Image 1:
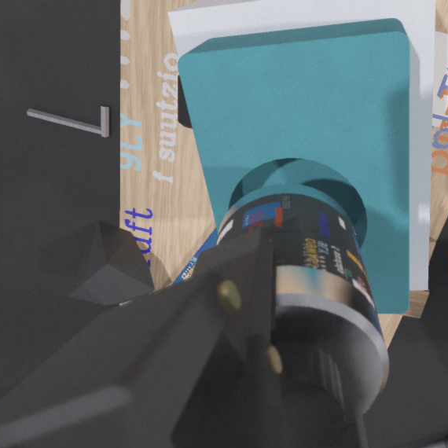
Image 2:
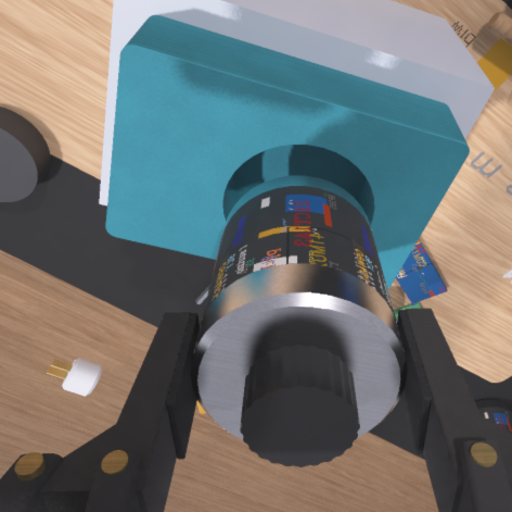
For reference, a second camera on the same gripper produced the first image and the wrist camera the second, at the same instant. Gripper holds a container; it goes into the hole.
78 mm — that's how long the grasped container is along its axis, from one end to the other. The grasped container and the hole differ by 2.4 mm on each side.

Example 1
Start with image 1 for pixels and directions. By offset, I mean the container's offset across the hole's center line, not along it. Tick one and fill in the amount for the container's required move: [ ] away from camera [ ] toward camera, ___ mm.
Toward camera, 0.9 mm
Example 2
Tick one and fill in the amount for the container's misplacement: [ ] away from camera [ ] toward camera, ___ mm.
Away from camera, 0.9 mm
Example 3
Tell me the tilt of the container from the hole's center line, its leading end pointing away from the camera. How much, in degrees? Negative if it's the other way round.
4
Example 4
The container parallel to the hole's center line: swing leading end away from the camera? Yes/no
no
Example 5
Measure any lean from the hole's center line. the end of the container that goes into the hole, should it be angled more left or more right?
right
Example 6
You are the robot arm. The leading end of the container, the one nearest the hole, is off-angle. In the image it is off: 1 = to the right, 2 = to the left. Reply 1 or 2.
2
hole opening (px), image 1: (296, 222)
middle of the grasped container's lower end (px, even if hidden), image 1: (286, 244)
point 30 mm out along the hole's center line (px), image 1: (285, 266)
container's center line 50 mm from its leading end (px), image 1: (288, 335)
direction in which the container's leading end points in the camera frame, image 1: [-0.02, -0.48, 0.88]
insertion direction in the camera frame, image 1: [0.14, -0.52, 0.85]
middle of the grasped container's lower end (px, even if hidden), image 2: (297, 240)
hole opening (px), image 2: (298, 210)
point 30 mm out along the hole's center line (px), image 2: (297, 266)
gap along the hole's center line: 15.1 mm
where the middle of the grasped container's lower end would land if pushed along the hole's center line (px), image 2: (298, 214)
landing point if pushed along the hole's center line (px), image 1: (292, 223)
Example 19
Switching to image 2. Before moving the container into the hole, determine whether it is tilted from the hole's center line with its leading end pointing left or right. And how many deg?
left, 1 deg
